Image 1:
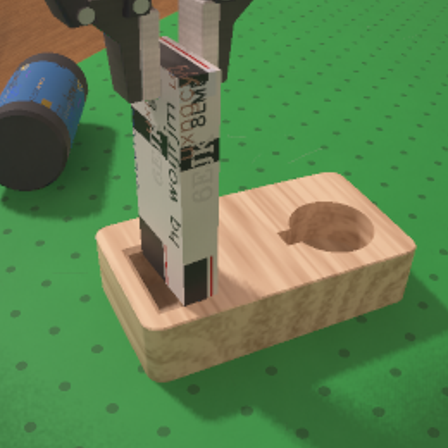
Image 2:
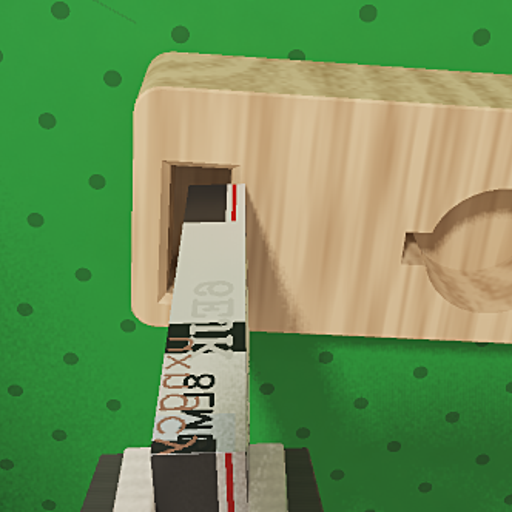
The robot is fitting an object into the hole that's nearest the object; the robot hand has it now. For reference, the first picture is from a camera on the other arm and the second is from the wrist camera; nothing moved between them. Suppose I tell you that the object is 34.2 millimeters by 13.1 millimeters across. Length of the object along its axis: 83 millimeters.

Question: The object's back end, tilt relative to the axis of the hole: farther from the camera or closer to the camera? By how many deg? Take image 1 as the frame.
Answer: 0 deg
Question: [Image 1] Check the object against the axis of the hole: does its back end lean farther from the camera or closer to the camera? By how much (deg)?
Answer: 0 deg
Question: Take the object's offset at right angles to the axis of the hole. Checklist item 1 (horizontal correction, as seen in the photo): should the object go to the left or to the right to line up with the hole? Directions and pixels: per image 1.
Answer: Left
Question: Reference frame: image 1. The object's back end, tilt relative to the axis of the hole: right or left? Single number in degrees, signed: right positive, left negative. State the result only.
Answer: 0
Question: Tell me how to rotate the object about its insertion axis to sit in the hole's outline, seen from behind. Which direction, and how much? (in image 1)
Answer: Clockwise, 5 degrees
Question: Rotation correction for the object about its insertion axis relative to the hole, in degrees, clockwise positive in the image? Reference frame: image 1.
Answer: +5
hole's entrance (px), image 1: (162, 273)
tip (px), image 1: (178, 273)
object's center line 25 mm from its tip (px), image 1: (176, 216)
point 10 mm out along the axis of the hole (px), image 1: (160, 251)
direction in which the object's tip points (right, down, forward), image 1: [-0.04, 0.69, 0.72]
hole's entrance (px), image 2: (197, 237)
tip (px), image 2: (219, 247)
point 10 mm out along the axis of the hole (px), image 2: (195, 259)
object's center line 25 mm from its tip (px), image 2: (216, 308)
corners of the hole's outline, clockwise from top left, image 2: (169, 168), (232, 172), (223, 300), (165, 297)
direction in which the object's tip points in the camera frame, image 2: [-0.03, -0.39, 0.92]
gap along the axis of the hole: 0.2 mm
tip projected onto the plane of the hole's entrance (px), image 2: (219, 247)
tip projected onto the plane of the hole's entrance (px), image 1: (178, 273)
